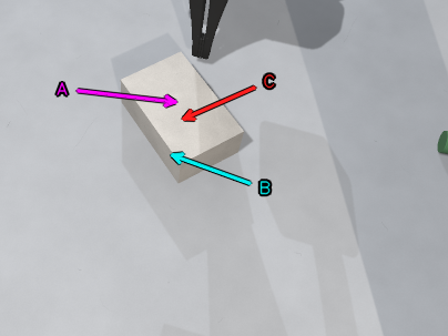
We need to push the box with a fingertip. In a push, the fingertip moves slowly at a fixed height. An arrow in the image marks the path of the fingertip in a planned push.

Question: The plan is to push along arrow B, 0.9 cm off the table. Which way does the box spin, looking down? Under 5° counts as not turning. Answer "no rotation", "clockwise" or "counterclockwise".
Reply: clockwise
